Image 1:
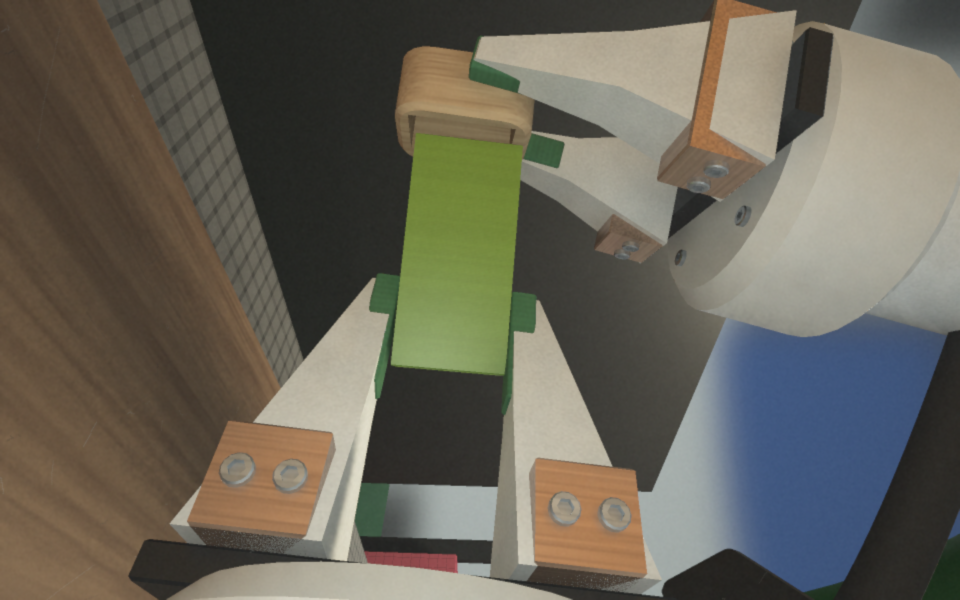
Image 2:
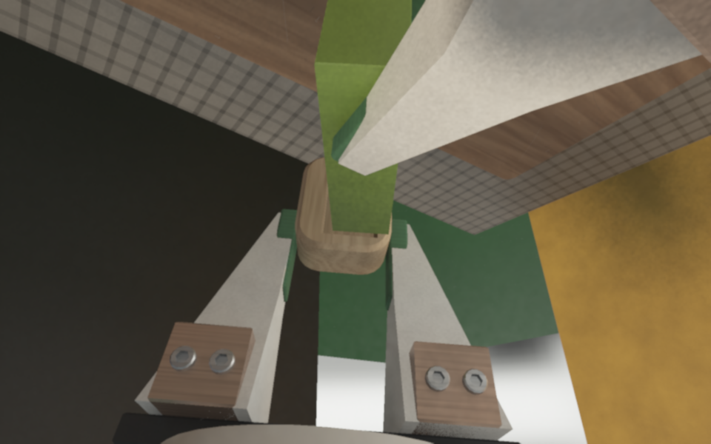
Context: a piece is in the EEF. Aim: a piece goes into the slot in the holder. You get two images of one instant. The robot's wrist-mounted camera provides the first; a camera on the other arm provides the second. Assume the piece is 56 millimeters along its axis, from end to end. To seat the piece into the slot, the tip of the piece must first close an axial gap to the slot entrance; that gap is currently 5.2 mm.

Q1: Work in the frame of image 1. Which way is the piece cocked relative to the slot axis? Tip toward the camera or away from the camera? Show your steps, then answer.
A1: If it were straight, the piece would be seen about 62° from end-on
It's seen about 67° from end-on
Its rear end leans 67 - 62 = 5° away from the camera, so its tip points toward the camera
So: toward

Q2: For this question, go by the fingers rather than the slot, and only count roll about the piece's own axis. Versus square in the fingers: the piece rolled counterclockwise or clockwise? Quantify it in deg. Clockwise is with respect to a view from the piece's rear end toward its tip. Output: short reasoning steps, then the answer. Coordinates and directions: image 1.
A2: Across its tip, its midline runs from [416, 146] to [517, 157]
Square in the fingers, that would run from [416, 146] to [518, 157]
So it's rolled about 1° clockwise
So: clockwise, 1 degree

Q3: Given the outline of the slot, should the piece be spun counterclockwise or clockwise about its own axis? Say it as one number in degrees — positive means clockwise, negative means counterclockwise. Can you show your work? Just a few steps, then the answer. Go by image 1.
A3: Across its tip, its midline runs from [416, 146] to [517, 157]
Matched to the slot, that would run from [416, 146] to [518, 157]
So it's rolled about 1° clockwise
So: -1

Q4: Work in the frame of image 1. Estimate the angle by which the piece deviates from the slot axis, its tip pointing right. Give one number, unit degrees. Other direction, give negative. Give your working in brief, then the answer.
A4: Tip at [467, 152]
50 mm back along its center line: [449, 346]
If it were straight, that would be at [444, 344]
The difference has a component of 5.6 px right
At about 4.17 px/mm, that's 5.6 / 4.17 = 1.3 mm
Its rear end leans asin(1.3 / 50) = 1° that way, so its tip points left
So: -1

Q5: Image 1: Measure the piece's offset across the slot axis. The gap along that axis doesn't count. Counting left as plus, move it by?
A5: 2.2 mm

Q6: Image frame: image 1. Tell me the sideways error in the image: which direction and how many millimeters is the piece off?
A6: Right, 2.2 mm

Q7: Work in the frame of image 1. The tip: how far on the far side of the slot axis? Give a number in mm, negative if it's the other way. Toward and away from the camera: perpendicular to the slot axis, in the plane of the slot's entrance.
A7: -3.4
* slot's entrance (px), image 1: [460, 139]
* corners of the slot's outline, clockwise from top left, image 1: [407, 114], [515, 129], [507, 160], [411, 147]
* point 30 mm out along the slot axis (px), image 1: [447, 246]
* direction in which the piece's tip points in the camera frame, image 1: [0.09, -0.99, 0.15]
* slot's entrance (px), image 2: [352, 198]
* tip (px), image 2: [363, 195]
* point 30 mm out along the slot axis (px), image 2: [359, 128]
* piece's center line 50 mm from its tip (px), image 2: [366, 47]
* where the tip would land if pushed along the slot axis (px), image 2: [362, 205]
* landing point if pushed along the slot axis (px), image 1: [469, 133]
